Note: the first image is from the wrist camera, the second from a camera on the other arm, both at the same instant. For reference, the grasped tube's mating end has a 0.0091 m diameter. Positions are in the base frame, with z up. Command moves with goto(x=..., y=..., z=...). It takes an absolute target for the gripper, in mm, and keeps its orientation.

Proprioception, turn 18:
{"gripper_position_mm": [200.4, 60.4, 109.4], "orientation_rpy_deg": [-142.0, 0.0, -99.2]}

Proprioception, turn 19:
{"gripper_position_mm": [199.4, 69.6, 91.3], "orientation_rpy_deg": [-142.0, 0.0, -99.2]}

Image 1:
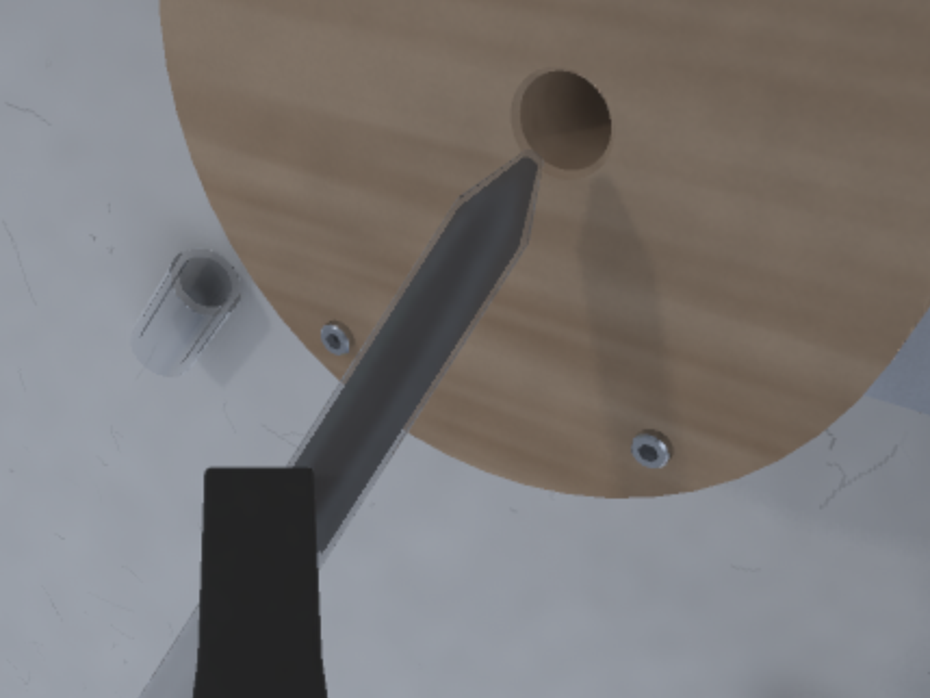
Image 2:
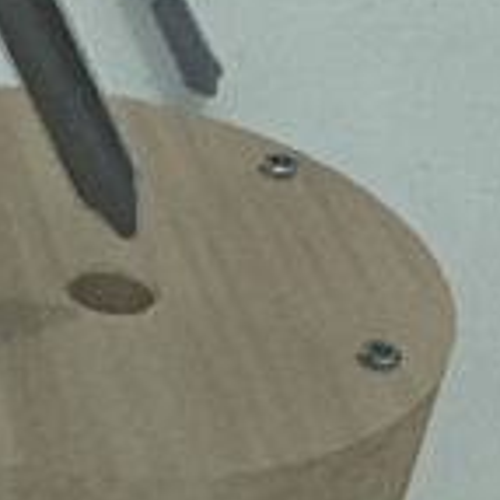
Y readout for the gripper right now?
69.6 mm
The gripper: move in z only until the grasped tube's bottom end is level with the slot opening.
goto(x=199.4, y=69.6, z=82.6)
